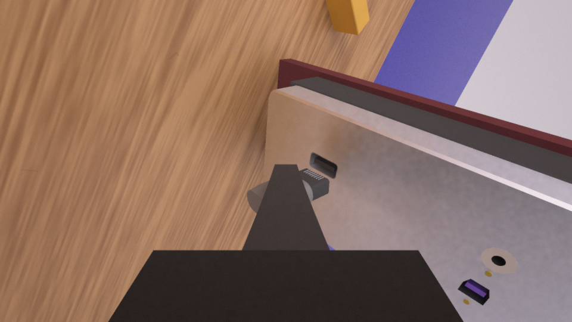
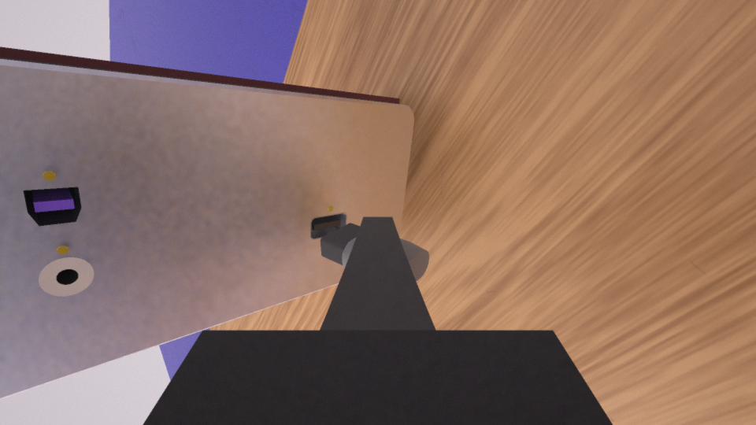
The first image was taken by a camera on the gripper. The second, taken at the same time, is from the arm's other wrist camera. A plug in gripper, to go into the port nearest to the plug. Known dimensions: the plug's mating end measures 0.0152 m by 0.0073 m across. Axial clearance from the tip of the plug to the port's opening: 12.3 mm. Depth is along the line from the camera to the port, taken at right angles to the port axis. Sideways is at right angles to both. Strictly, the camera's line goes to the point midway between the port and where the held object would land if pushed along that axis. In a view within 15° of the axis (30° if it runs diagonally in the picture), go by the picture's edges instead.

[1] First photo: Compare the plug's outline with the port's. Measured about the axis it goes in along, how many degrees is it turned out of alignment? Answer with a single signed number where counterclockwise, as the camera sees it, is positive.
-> +9 degrees
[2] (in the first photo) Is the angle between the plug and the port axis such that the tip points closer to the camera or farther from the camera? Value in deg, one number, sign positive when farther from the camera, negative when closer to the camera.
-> -6
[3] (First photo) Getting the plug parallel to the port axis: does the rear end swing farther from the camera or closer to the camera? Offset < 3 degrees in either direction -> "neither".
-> Closer
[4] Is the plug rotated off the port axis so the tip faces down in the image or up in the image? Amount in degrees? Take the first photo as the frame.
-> Down, 6 degrees
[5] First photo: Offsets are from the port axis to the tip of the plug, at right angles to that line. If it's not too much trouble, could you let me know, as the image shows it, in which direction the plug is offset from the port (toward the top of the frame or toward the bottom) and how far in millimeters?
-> Toward the bottom of the frame, 4.7 mm
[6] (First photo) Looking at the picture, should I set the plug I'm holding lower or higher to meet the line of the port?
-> higher
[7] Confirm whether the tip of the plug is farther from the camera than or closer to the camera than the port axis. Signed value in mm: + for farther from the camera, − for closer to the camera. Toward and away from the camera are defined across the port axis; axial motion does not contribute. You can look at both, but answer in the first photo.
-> -3.6
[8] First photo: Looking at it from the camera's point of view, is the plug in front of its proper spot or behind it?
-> front
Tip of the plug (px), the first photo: [316, 180]
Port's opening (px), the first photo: [323, 165]
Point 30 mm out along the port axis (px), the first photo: [279, 188]
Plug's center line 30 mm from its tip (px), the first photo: [260, 204]
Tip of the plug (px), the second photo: [336, 239]
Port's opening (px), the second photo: [329, 225]
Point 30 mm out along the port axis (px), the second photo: [385, 254]
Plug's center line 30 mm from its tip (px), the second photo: [410, 268]
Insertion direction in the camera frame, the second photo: [-0.69, -0.28, 0.67]
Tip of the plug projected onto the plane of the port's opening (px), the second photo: [315, 227]
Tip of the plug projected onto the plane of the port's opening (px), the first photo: [332, 171]
